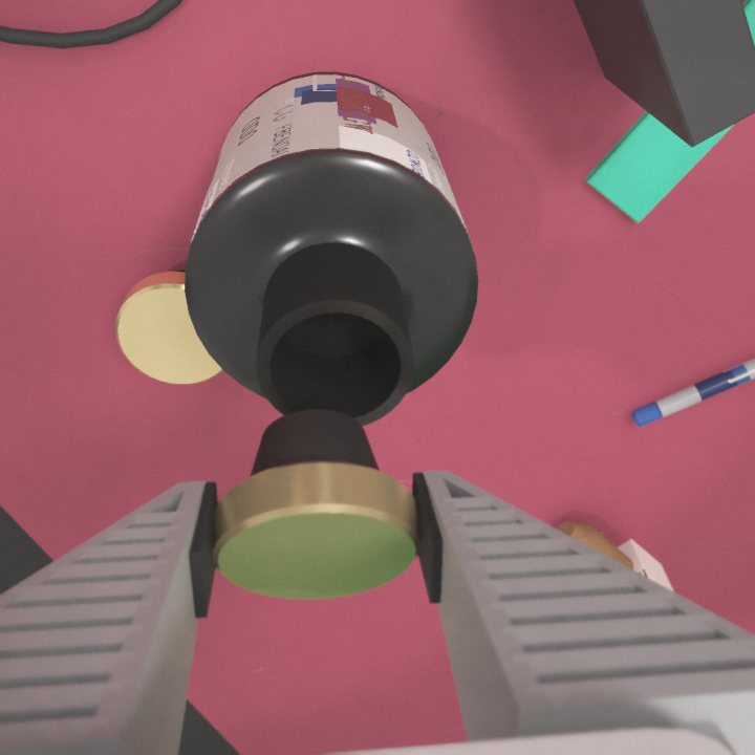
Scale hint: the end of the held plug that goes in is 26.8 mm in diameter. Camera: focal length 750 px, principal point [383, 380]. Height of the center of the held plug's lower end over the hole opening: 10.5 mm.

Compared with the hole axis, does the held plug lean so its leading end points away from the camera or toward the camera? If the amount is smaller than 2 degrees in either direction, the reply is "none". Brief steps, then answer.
Leading end at [314, 440]
20 mm back along its center line: [317, 529]
If it were straight, that would be at [313, 511]
The difference has a component of 21.5 px away from the camera
At about 3.87 px/mm, that's 21.5 / 3.87 = 5.6 mm
Its tail end leans asin(5.6 / 20) = 16° that way, so its leading end points toward the camera
Answer: toward

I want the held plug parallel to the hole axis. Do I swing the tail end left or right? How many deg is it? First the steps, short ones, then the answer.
Leading end at [314, 440]
20 mm back along its center line: [317, 529]
If it were straight, that would be at [313, 511]
The difference has a component of 3.2 px right
At about 5.49 px/mm, that's 3.2 / 5.49 = 0.6 mm
Its tail end leans asin(0.6 / 20) = 2° that way, so its leading end points left
Answer: 2 degrees left

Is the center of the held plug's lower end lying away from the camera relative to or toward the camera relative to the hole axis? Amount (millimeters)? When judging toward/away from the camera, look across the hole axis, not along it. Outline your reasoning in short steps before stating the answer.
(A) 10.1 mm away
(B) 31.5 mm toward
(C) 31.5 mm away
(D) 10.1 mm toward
Leading end at [314, 440], hole at [335, 369]
Gap along the axis ≈ 10.5 mm
Pushed straight in, it lands at [314, 408]
Its miss has a component of 38.9 px away from the camera
Scale that way ≈ 3.86 px/mm
Offset = 38.9 / 3.86 = 10.1 mm
Answer: A

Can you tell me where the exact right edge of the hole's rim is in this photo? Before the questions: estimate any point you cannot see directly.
[400, 368]

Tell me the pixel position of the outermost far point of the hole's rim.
[335, 420]

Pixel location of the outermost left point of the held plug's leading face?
[261, 442]

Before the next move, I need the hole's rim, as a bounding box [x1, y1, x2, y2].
[269, 312, 400, 420]

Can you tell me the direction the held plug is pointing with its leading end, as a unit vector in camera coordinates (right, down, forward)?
[-0.08, -0.78, 0.62]

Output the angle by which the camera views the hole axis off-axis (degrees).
34

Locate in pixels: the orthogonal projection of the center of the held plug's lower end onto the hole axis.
[336, 399]

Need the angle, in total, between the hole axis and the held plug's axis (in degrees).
16

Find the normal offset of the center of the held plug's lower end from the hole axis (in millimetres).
11.1
